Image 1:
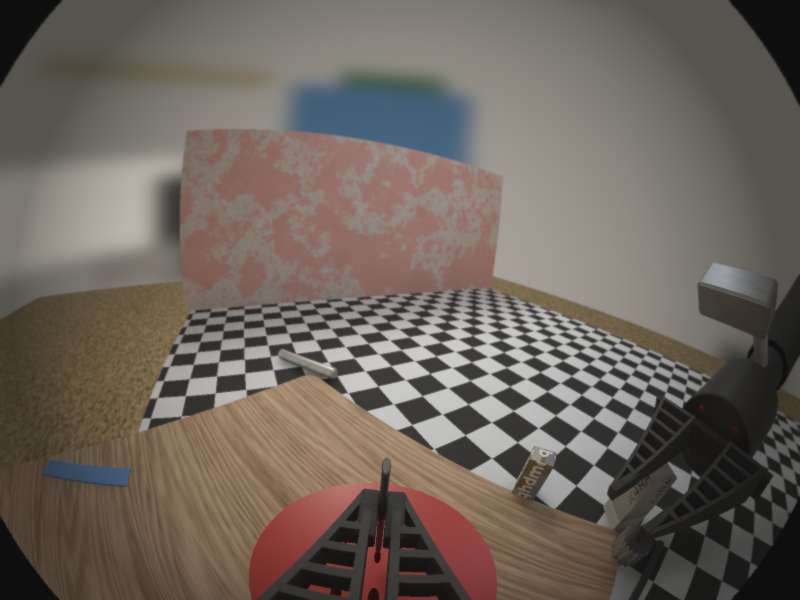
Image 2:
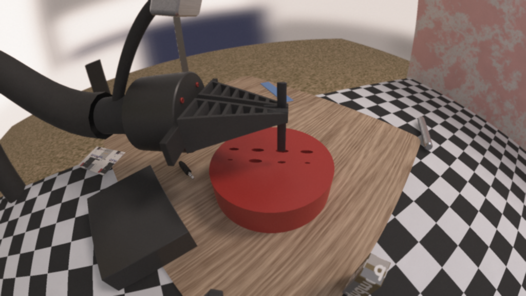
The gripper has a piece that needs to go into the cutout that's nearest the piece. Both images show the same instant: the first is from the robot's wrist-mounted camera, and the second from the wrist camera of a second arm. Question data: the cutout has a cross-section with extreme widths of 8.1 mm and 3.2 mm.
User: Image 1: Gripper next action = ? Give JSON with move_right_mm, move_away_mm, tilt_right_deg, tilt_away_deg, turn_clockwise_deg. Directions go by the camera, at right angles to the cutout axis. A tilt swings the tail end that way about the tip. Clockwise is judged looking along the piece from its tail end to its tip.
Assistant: {"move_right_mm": 0.0, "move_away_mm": 0.1, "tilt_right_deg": 0, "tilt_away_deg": 0, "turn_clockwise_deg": 0}
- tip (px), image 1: (378, 547)
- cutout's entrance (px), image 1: (377, 556)
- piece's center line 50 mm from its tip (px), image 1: (383, 495)
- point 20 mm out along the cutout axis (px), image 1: (378, 542)
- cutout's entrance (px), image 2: (281, 161)
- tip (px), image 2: (281, 150)
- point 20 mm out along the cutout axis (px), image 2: (281, 145)
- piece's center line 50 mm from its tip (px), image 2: (281, 102)
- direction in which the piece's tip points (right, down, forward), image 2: [0.04, 0.79, 0.61]
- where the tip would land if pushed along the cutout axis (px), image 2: (281, 161)
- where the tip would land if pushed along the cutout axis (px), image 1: (377, 556)
